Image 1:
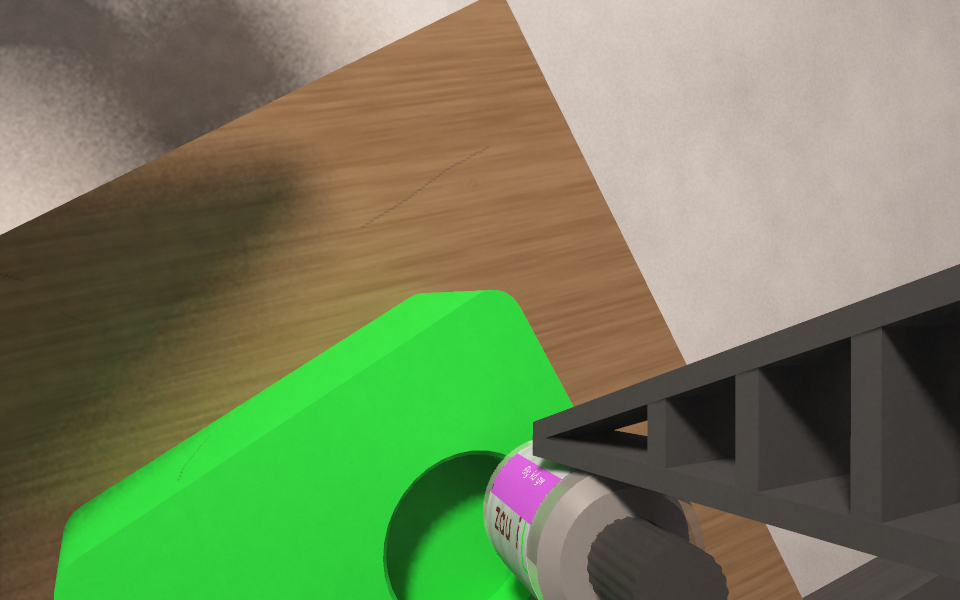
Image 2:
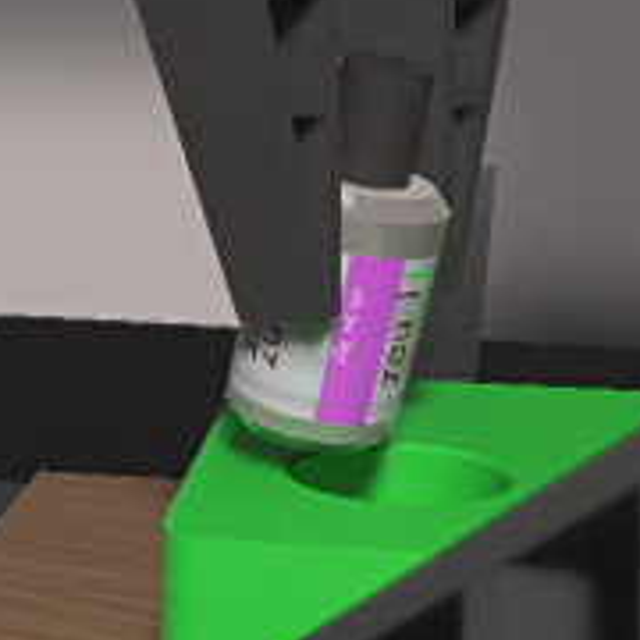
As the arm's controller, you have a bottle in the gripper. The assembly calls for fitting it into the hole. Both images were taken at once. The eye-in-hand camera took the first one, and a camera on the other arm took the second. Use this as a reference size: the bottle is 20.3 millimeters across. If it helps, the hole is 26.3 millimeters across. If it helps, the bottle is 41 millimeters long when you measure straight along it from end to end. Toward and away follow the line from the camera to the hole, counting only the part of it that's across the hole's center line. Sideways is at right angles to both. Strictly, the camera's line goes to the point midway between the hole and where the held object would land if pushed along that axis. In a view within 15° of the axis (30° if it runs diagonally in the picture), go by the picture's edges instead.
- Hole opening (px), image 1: (474, 545)
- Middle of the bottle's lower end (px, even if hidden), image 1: (547, 504)
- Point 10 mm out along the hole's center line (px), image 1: (504, 565)
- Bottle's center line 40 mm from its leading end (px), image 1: (674, 594)
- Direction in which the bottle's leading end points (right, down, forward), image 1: [-0.23, 0.02, 0.97]
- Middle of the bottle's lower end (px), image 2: (306, 424)
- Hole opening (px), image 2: (398, 471)
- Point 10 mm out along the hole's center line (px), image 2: (405, 388)
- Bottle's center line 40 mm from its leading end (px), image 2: (386, 76)
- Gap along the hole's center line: 5.2 mm
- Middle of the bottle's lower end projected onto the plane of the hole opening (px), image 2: (304, 466)
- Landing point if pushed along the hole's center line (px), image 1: (530, 497)
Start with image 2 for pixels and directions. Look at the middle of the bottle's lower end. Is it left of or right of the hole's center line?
Left
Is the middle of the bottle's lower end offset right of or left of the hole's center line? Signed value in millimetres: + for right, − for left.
-11.2
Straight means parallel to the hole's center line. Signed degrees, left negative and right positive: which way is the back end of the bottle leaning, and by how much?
+9°
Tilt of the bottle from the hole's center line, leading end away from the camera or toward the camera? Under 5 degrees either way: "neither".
Away
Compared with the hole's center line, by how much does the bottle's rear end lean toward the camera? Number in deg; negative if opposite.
7
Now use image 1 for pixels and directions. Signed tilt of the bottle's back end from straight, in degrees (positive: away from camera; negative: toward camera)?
-11°
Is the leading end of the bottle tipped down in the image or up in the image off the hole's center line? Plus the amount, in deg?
Up, 5 degrees
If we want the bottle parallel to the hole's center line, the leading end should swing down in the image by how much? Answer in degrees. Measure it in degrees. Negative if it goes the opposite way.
5
